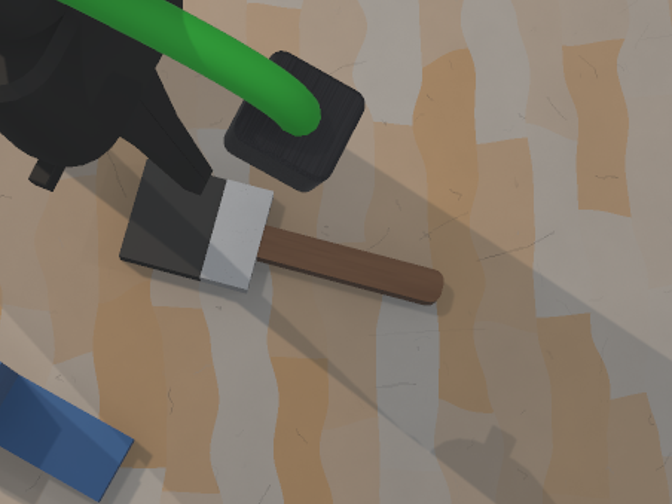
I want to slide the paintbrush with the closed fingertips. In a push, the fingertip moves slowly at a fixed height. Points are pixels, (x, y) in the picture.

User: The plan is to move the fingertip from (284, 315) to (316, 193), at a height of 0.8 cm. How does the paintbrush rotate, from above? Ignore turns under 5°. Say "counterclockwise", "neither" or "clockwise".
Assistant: counterclockwise
